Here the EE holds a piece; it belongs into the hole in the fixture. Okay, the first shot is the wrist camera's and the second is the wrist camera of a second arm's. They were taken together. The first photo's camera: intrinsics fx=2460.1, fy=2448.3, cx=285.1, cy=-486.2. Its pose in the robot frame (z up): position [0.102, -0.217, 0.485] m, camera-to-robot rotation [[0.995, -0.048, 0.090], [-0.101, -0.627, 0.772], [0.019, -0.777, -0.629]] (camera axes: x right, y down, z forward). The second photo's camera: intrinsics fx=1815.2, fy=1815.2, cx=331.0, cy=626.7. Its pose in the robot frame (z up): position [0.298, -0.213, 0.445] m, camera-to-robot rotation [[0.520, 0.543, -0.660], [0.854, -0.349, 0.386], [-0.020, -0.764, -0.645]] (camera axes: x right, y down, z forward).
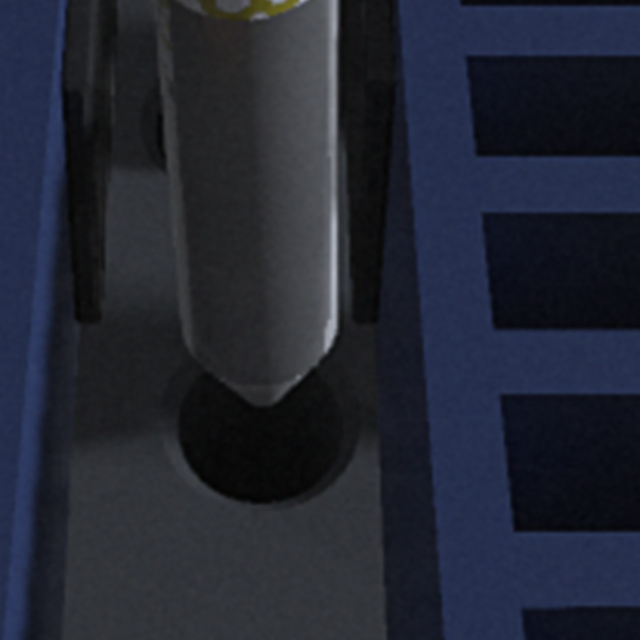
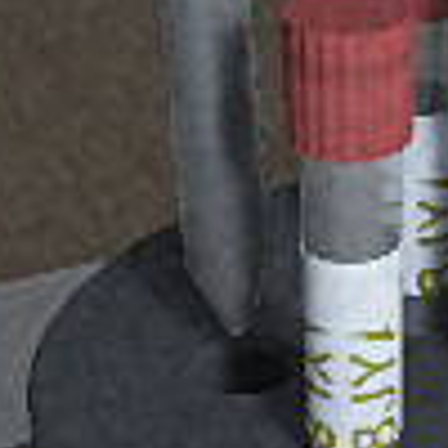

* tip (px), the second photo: [237, 330]
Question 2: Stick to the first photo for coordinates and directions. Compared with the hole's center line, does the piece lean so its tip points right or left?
right
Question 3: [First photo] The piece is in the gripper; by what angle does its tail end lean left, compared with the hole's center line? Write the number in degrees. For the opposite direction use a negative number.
2
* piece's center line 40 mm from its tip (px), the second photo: [205, 32]
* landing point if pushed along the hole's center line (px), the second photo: [240, 366]
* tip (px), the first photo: [262, 388]
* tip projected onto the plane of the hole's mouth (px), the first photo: [261, 428]
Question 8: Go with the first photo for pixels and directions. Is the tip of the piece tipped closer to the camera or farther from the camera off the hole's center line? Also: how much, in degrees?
farther, 2 deg
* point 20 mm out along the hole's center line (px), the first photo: [264, 262]
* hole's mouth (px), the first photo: [260, 417]
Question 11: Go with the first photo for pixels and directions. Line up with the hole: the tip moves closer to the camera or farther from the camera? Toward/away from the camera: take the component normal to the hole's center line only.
farther
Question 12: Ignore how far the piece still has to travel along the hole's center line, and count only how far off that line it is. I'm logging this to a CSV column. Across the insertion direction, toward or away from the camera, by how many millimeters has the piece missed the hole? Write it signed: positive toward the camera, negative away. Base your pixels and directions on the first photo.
0.9
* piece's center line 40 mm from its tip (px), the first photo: [247, 55]
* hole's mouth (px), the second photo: [246, 364]
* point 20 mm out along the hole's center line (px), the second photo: [238, 228]
